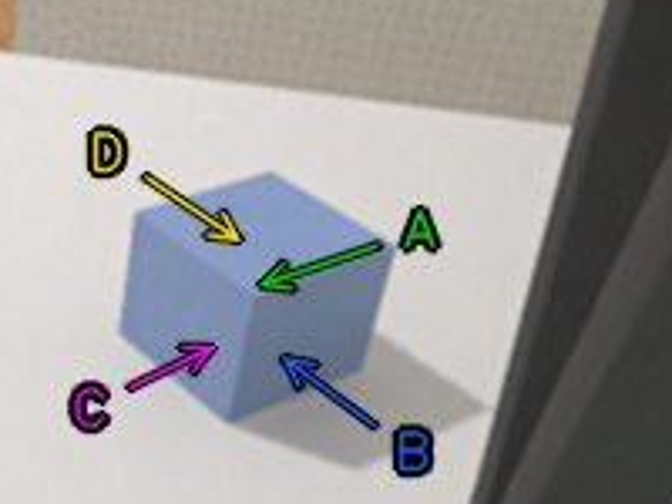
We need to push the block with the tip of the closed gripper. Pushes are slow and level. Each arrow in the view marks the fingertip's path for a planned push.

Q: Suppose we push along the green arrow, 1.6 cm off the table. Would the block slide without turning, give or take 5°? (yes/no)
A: no

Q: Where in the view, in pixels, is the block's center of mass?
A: (250, 292)

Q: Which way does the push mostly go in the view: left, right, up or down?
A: left

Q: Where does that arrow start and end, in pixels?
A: From (378, 245) to (262, 284)
